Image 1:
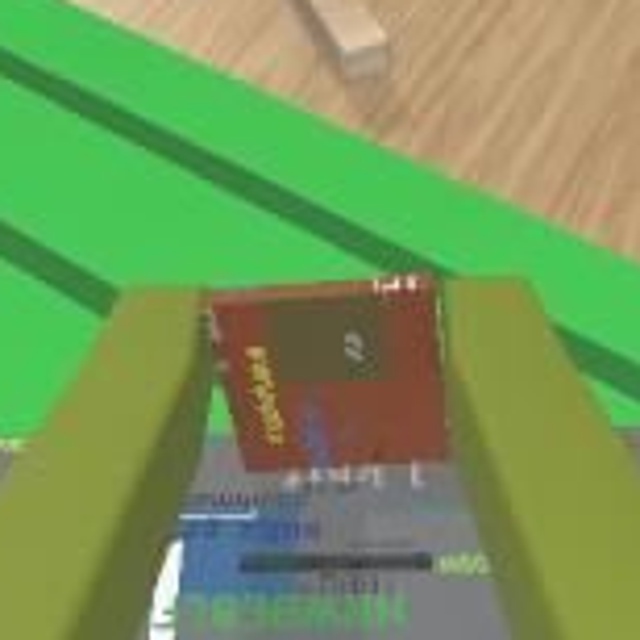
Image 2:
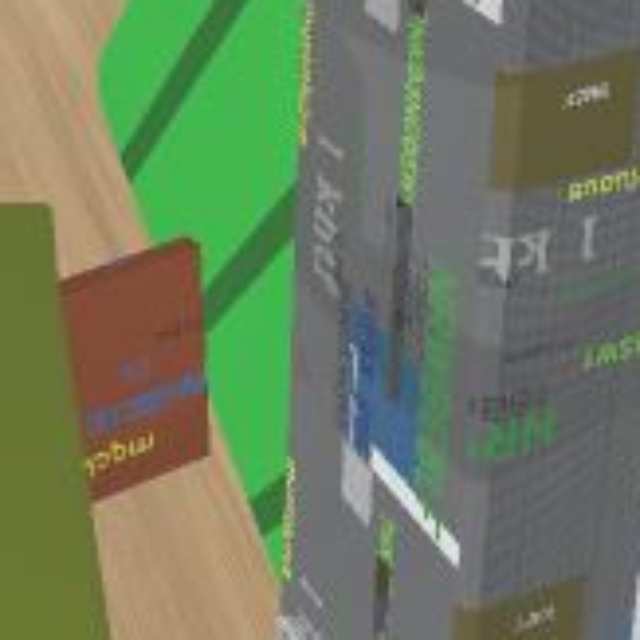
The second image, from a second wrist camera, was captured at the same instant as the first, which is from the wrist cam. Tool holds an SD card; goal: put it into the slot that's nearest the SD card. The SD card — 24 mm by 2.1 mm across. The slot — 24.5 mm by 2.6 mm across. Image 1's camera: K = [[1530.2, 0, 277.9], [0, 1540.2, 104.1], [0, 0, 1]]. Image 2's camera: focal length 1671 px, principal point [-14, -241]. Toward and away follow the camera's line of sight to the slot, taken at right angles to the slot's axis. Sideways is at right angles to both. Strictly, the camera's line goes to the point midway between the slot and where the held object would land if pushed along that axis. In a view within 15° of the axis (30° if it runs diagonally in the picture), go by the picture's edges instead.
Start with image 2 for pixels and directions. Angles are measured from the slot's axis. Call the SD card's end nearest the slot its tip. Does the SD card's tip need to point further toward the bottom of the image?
Yes
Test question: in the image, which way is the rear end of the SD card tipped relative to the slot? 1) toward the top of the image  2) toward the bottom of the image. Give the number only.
2
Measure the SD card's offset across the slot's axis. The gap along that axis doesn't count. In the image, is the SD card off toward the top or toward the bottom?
Top
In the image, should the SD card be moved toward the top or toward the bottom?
Bottom
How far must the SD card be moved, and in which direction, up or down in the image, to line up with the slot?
1.1 mm down
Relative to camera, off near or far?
Near
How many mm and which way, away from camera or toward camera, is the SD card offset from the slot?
2.8 mm toward the camera.
